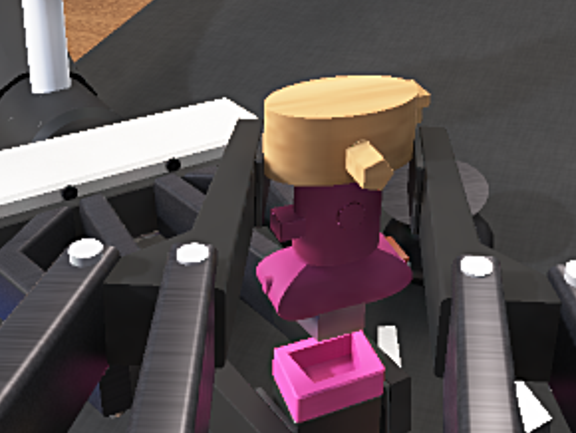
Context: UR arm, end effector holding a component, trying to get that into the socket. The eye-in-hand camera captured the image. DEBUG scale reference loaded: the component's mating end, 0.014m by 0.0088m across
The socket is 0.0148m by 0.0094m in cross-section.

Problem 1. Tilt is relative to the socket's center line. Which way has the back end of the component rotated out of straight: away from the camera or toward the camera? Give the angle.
Away from the camera, 4°
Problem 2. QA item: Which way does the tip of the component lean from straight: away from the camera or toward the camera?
The tip leans 4° toward the camera.
